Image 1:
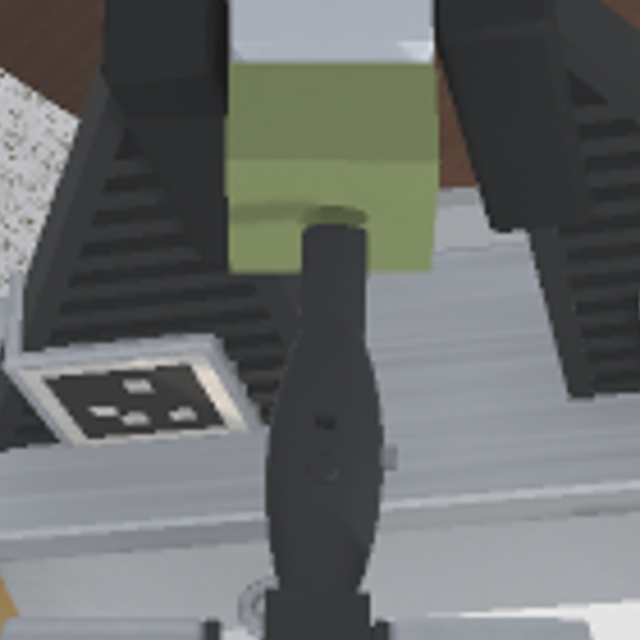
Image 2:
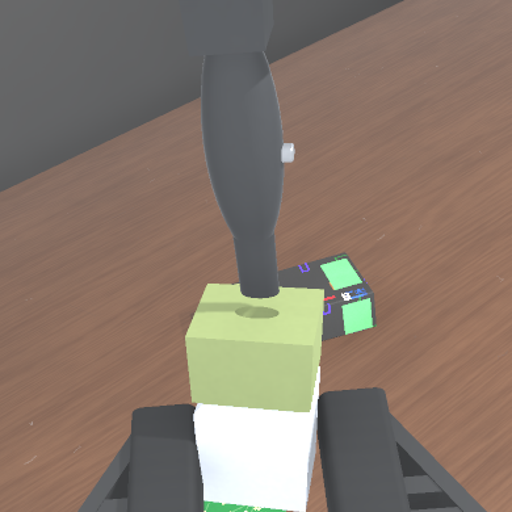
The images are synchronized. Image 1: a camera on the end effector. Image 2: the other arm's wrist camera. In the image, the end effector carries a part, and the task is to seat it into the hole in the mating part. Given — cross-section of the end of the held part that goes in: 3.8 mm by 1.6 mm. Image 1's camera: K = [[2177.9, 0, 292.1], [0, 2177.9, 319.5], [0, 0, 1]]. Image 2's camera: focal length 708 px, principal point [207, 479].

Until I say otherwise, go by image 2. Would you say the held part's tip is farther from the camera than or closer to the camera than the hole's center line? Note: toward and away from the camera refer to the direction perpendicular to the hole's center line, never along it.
Farther

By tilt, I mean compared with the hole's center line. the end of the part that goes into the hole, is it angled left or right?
right

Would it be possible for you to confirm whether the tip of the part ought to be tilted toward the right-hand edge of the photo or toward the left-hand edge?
It ought to be tilted toward the left-hand edge.

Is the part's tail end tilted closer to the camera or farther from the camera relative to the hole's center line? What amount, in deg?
Closer, 9 degrees

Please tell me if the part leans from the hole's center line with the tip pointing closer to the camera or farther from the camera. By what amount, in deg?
Farther, 9 degrees
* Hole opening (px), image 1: [331, 218]
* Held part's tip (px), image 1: [335, 231]
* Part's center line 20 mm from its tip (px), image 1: [320, 558]
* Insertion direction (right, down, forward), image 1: [0.00, -0.79, 0.62]
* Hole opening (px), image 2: [256, 312]
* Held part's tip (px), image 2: [260, 292]
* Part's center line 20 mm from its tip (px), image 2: [235, 76]
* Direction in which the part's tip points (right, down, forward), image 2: [0.15, 0.58, 0.80]
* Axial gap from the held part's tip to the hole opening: 1.6 mm
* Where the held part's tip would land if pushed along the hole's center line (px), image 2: [260, 307]
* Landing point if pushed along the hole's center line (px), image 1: [335, 209]
